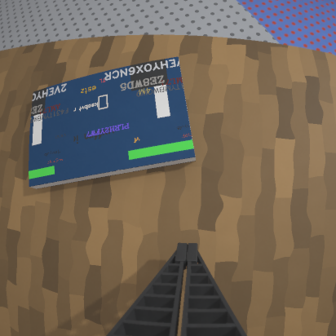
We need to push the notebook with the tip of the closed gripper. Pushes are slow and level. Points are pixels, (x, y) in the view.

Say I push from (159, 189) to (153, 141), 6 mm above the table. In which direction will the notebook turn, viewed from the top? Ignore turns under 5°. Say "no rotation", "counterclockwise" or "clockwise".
counterclockwise
